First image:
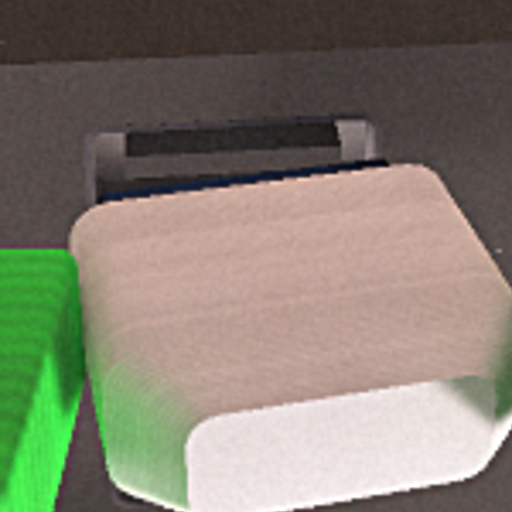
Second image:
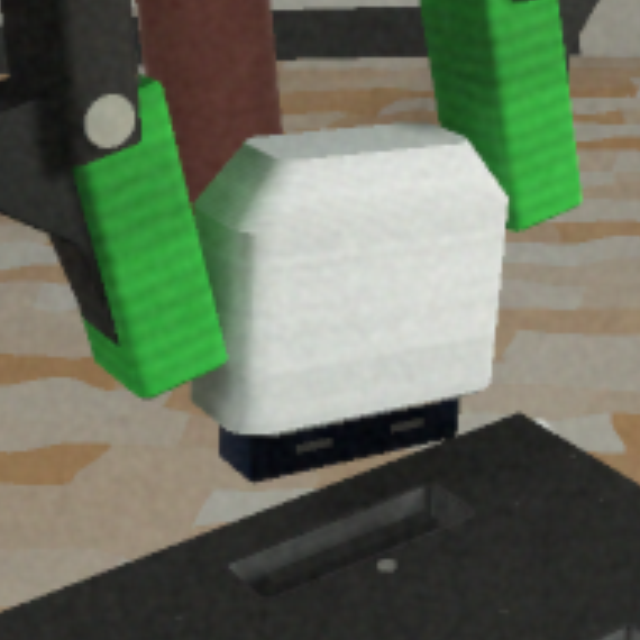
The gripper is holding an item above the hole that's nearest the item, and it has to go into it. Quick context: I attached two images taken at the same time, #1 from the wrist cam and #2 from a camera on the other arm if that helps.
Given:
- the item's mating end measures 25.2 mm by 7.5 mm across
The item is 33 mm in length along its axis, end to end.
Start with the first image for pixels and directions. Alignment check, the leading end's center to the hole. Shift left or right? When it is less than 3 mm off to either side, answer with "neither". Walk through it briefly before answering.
Leading end at (246, 211), hole at (234, 166)
Gap along the axis ≈ 10.6 mm
Pushed straight in, it lands at (238, 153)
Its miss has a component of 5.9 px right
Scale that way ≈ 10.9 px/mm
Offset = 5.9 / 10.9 = 0.5 mm
Final answer: neither
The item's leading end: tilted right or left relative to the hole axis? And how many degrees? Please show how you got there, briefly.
Leading end at (246, 211)
30 mm back along its center line: (335, 426)
If it were straight, that would be at (273, 428)
The difference has a component of 62.2 px right
At about 14.51 px/mm, that's 62.2 / 14.51 = 4.3 mm
Its rear end leans asin(4.3 / 30) = 8° that way, so its leading end points left
Final answer: Left, 8°
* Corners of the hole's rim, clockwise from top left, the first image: (89, 134), (374, 119), (373, 197), (95, 212)
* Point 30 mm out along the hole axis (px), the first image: (256, 354)
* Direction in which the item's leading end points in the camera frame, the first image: [-0.26, -0.44, 0.86]
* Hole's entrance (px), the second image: (351, 539)
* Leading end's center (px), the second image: (340, 446)
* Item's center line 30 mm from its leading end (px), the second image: (356, 165)
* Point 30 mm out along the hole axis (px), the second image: (327, 279)
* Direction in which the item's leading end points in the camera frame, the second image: [-0.08, 0.89, 0.44]
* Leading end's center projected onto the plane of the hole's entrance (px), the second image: (348, 532)
